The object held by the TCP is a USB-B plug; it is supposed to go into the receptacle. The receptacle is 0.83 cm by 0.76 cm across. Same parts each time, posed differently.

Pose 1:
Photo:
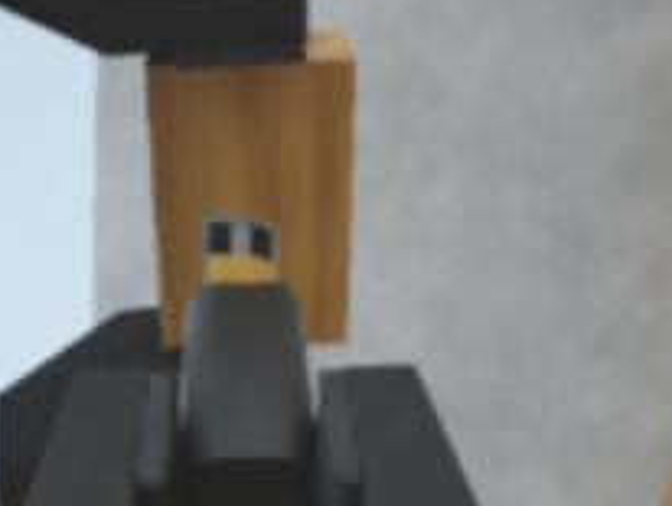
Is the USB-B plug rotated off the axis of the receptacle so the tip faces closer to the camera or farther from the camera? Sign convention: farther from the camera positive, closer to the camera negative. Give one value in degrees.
0
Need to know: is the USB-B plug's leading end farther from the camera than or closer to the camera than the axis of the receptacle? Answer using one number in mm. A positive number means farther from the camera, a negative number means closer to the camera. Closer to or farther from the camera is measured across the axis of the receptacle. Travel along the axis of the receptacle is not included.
0.0
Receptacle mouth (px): (241, 252)
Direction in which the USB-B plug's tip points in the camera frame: [0.02, -0.59, 0.81]
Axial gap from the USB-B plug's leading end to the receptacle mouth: 8.8 mm

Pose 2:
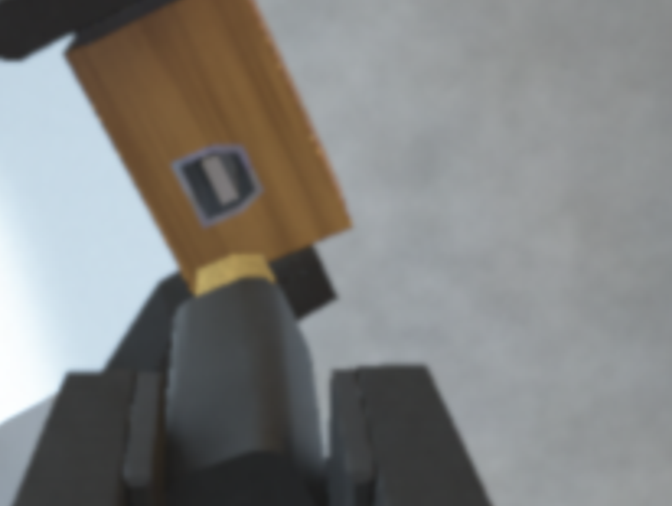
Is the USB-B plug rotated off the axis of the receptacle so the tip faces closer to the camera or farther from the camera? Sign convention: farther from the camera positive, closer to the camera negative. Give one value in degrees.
-1
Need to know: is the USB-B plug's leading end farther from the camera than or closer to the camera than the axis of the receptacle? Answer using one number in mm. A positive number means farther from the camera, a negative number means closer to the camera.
+5.2
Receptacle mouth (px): (220, 182)
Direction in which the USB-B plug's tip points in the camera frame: [0.02, -0.59, 0.81]
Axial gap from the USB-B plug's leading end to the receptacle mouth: 20.1 mm

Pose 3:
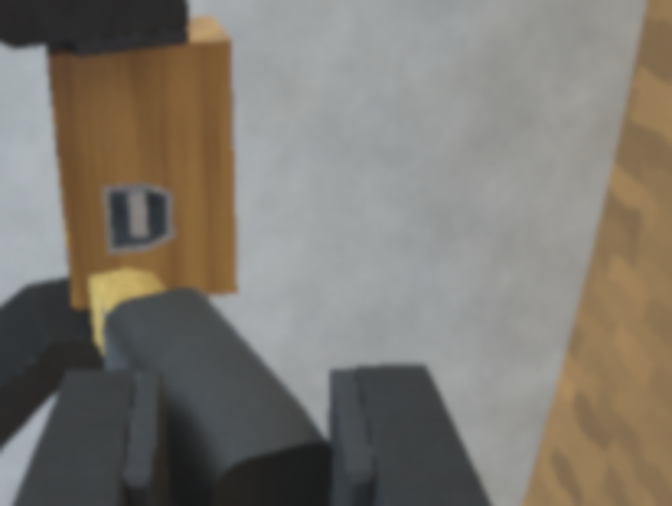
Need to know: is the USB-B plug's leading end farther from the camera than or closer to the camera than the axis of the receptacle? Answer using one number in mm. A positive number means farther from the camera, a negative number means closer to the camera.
-1.5
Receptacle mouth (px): (139, 217)
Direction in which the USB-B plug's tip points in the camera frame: [-0.36, -0.53, 0.77]
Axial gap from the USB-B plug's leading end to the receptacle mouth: 26.9 mm

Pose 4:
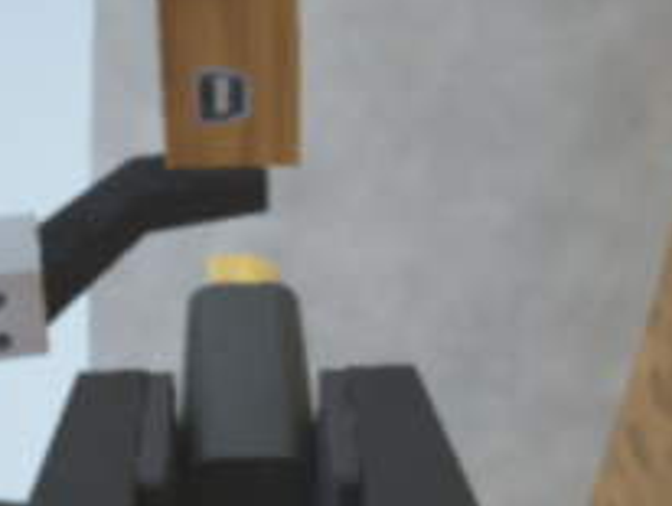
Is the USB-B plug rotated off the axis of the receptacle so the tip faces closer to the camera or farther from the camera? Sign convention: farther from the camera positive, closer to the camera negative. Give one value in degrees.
-1
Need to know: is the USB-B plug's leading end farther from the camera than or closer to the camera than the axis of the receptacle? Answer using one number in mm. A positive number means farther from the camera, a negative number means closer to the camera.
+4.0
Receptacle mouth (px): (221, 96)
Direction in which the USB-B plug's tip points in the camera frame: [0.02, -0.59, 0.81]
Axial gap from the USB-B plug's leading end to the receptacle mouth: 66.7 mm

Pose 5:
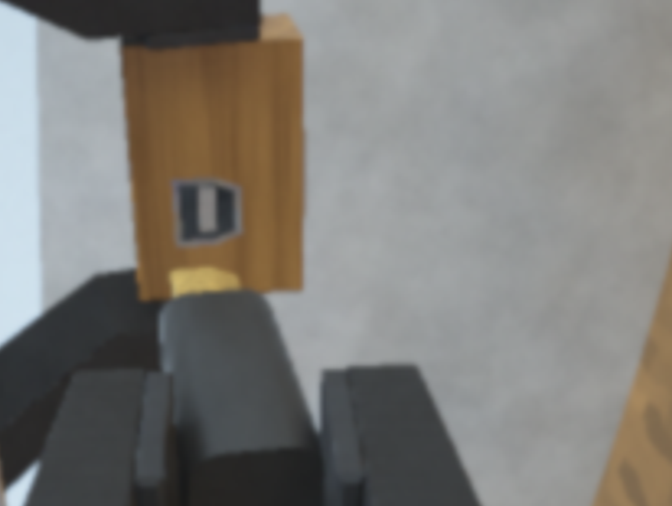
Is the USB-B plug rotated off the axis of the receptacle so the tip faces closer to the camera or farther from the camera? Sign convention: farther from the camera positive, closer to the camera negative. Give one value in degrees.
+2
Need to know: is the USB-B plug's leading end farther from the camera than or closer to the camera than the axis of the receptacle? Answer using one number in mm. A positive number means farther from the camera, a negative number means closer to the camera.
-0.2
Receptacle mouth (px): (207, 211)
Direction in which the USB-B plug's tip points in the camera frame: [-0.10, -0.55, 0.83]
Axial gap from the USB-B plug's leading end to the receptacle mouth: 26.3 mm

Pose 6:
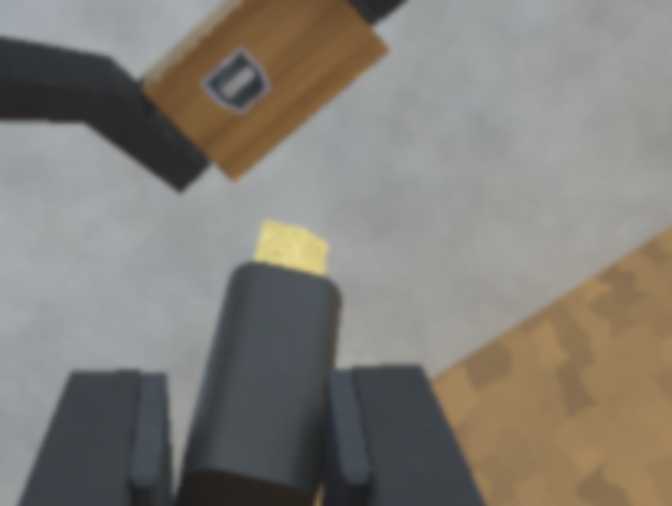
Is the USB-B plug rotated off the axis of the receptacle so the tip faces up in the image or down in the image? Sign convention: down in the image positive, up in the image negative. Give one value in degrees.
-9
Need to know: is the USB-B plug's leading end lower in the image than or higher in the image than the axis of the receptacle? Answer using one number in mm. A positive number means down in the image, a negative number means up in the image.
+3.0
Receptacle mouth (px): (238, 83)
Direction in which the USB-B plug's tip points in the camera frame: [0.17, -0.68, 0.71]
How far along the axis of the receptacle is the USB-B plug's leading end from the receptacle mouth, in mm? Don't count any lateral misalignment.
Unclear when looking along the axis: roughly 61 to 80 mm. A look from the side would settle it.
